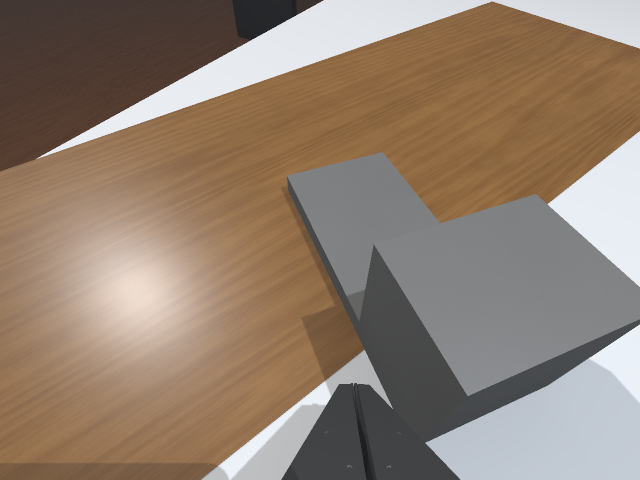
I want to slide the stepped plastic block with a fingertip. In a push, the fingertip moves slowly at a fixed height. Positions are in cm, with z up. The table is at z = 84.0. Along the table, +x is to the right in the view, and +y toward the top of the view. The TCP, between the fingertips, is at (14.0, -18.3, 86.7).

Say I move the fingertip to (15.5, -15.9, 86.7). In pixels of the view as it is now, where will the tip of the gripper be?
(393, 323)

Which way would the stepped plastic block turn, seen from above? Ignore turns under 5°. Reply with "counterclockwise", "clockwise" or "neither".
neither
